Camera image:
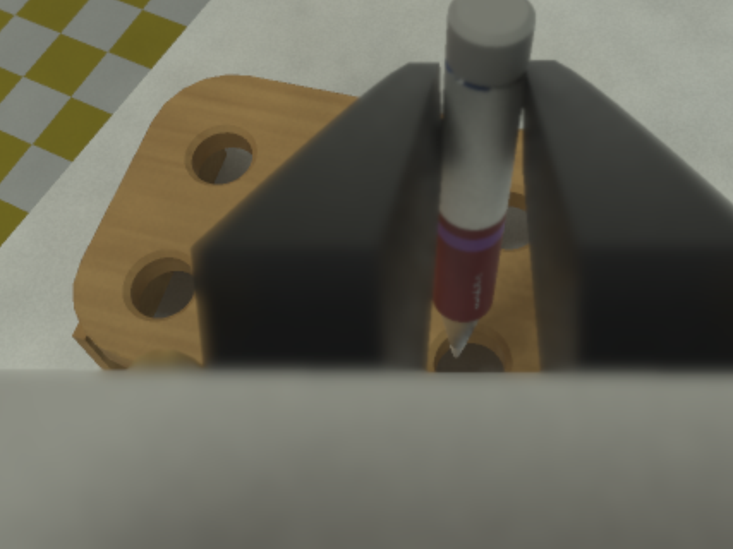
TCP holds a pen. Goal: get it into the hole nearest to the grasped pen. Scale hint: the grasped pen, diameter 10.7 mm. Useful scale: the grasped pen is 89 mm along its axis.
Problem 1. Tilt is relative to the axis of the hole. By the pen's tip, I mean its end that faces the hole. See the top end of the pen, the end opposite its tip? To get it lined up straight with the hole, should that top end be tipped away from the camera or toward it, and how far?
Toward the camera, 6 degrees.

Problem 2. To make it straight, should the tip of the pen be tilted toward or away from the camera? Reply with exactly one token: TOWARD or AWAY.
AWAY

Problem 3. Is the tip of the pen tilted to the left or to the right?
The tip is tilted to the left.

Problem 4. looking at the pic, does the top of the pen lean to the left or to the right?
right

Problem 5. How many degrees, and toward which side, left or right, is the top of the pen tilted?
5 degrees, right

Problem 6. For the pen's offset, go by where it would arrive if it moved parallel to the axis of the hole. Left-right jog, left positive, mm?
-2.4 mm

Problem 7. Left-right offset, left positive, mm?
2.4 mm

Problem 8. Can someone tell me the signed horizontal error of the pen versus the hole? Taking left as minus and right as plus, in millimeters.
-2.4 mm
